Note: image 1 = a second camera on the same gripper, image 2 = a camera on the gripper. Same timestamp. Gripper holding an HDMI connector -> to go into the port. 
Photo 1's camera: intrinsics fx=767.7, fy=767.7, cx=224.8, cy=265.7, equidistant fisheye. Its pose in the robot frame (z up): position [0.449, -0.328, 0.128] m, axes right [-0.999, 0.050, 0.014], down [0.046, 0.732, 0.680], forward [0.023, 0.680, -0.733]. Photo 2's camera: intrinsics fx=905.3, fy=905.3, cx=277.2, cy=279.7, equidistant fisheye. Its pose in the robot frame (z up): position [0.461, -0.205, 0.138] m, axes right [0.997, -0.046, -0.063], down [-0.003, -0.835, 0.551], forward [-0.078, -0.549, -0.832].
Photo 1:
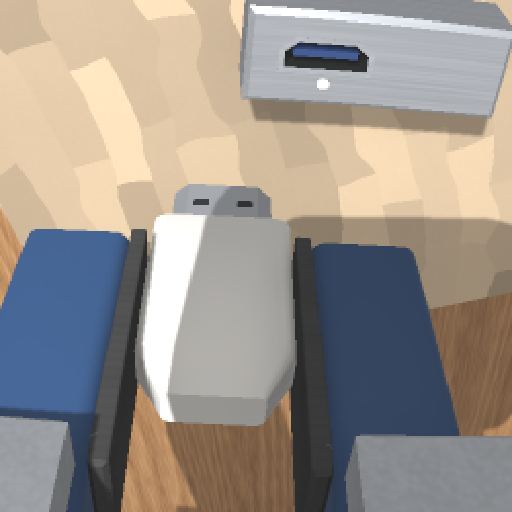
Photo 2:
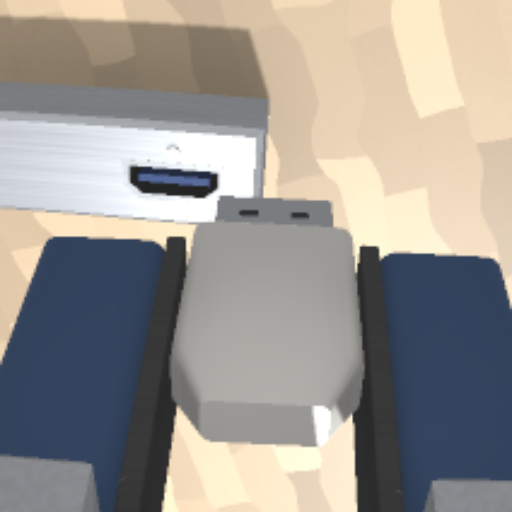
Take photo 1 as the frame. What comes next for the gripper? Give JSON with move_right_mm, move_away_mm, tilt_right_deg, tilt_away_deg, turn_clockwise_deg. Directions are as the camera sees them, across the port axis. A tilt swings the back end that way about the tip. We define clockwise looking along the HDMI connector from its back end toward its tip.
{"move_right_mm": 18.9, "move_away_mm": -6.9, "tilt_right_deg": 2, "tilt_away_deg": 1, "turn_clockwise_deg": 1}
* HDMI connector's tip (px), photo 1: [223, 197]
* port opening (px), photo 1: [326, 56]
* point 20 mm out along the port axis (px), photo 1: [343, 119]
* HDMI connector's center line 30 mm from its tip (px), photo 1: [215, 352]
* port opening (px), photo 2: [173, 182]
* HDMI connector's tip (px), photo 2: [274, 213]
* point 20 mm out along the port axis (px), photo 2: [149, 248]
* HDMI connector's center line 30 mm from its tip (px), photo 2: [267, 365]
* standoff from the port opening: 26.0 mm
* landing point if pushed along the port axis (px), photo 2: [286, 128]
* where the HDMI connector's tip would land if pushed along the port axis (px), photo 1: [221, 105]
